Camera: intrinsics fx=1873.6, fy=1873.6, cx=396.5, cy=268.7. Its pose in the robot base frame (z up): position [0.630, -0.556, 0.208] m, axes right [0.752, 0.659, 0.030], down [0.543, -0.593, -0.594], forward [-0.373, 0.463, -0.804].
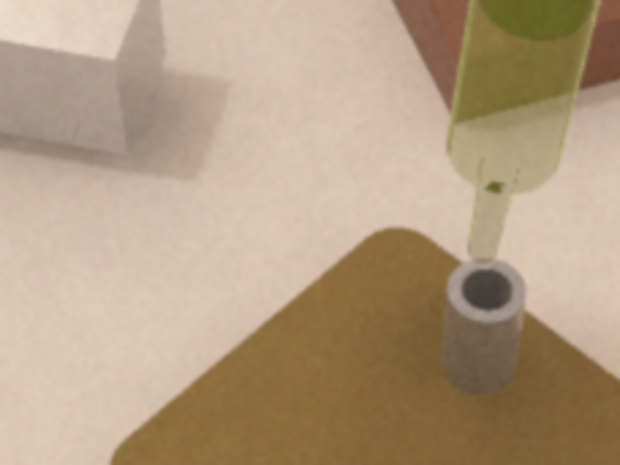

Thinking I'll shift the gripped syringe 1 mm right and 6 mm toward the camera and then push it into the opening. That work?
Not yet. That move goes the wrong way. Tilt the gripped syringe's top 3.3° left, pivoting on its tip. Shift the gripped syringe 1 mm right and 6 mm away from the camera. Then guide it straight in.

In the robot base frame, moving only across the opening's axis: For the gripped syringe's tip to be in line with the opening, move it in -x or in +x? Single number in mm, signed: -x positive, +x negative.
+3

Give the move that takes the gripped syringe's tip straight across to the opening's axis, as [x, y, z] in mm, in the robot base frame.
[-2.7, 5.9, 0.0]

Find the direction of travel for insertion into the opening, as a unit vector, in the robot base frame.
[0.00, 0.00, -1.00]

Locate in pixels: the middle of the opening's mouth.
x=487, y=289

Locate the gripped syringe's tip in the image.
x=481, y=251

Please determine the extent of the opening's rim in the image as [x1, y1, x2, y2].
[461, 268, 513, 310]

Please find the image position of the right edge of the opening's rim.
x=513, y=292

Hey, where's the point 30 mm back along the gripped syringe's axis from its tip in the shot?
x=518, y=75

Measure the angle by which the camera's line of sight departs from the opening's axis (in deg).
36.1°

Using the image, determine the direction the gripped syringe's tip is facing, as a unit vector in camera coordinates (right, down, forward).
[-0.09, 0.59, 0.81]

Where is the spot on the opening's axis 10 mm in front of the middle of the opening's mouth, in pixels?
x=492, y=240

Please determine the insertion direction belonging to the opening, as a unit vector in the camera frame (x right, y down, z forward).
[-0.03, 0.59, 0.80]

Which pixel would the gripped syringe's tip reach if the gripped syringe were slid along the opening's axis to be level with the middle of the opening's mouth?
x=473, y=331
